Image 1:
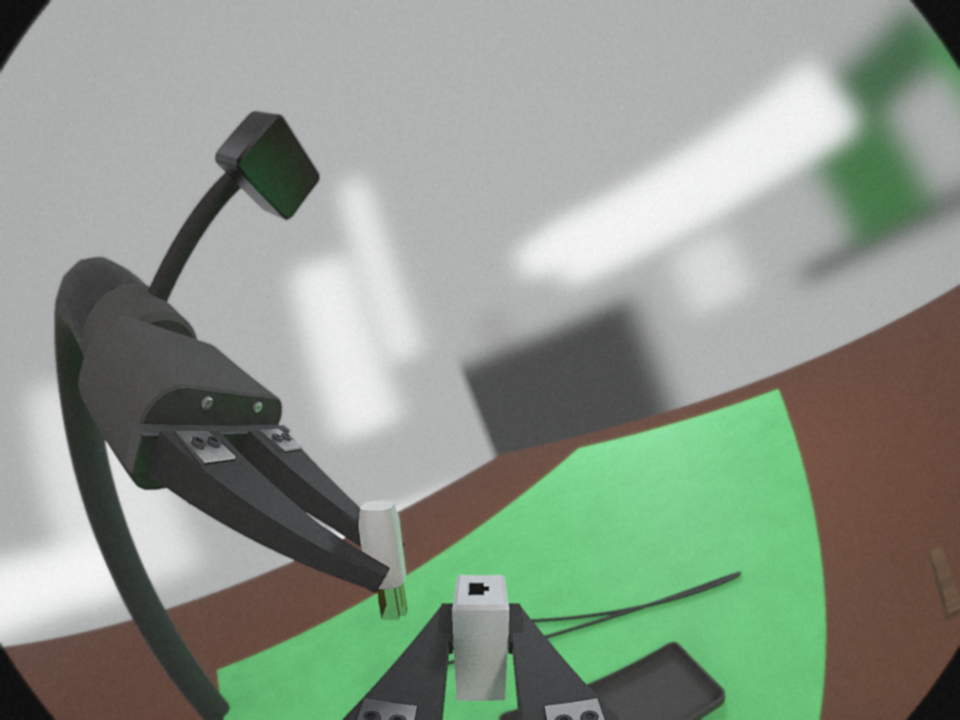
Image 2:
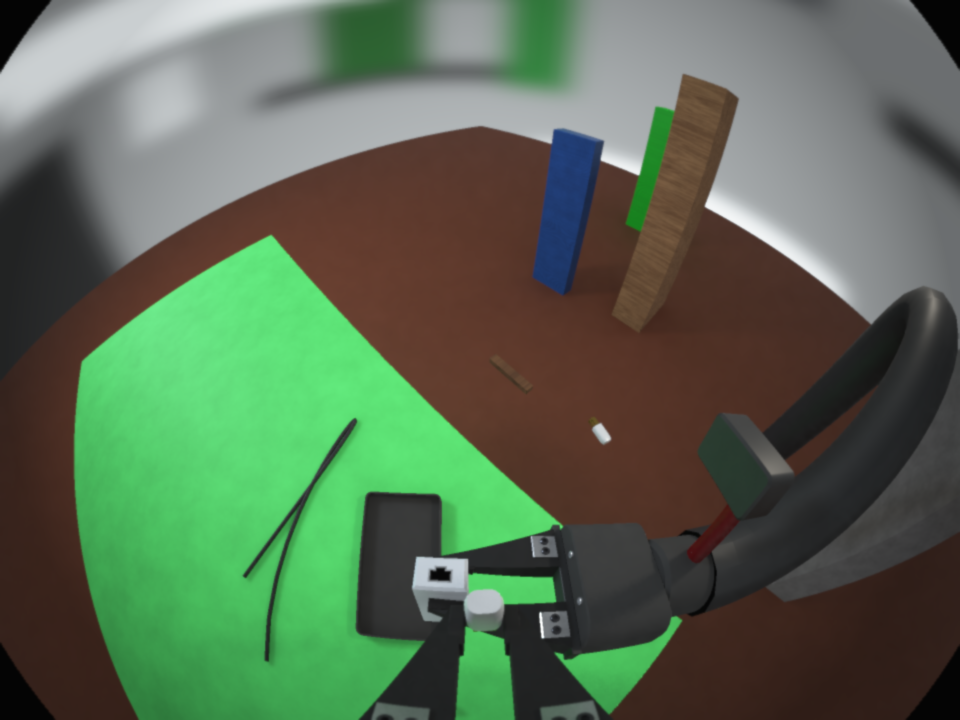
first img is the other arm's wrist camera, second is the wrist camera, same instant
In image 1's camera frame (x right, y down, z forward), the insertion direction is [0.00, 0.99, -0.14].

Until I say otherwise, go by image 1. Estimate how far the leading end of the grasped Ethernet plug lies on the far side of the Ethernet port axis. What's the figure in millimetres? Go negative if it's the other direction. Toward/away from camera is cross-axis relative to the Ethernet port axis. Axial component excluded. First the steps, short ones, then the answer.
Image 1: leading end at [392, 612], Ethernet port at [476, 588]
Image 2: leading end at [484, 625], Ethernet port at [440, 575]
Let g be the gap along the axis, d the offset away from image 1's camera, and s the offset to the right in image 1
s ≈ -34.1 mm
In image 1 it looks -11.4 mm out along the axis: 0.86 g + 0.5 d + 0.06 s = -11.4
In image 2 it looks 17.3 mm across the axis (right is positive): -1.0 d + 0.08 s = 17.3
Solving: g = 0.8 mm, d = -20.0 mm
So: -20.0
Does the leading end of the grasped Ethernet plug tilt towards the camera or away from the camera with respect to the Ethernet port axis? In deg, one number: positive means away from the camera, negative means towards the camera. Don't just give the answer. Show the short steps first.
If it were straight, the grasped Ethernet plug would be seen about 56° from end-on
It's seen about 59° from end-on
Its back end leans 59 - 56 = 3° away from the camera, so its leading end points towards the camera
So: -3
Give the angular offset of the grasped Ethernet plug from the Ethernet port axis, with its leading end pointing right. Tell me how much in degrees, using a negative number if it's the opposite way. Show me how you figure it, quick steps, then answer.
Leading end at [392, 612]
30 mm back along its center line: [382, 543]
If it were straight, that would be at [387, 544]
The difference has a component of 5.4 px left
At about 2.78 px/mm, that's 5.4 / 2.78 = 1.9 mm
Its back end leans asin(1.9 / 30) = 4° that way, so its leading end points right
So: 4
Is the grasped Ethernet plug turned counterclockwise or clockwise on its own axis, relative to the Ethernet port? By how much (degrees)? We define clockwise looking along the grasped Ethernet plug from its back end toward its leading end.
Counterclockwise, 4°
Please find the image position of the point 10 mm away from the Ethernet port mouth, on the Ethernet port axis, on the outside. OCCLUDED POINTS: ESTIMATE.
[476, 569]
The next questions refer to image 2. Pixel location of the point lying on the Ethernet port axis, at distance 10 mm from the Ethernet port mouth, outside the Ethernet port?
[438, 568]
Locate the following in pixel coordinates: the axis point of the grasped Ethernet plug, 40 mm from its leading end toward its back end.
[484, 604]
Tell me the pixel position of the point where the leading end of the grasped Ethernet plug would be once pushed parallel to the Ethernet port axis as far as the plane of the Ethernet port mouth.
[484, 626]
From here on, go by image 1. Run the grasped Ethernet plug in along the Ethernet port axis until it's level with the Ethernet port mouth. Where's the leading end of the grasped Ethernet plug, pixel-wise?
[393, 614]
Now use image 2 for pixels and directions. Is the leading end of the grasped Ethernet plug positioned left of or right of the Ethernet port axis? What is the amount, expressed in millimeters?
Right, 21.3 mm
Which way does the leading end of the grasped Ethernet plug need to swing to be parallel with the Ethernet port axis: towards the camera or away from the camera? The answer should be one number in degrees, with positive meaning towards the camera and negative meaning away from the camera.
4
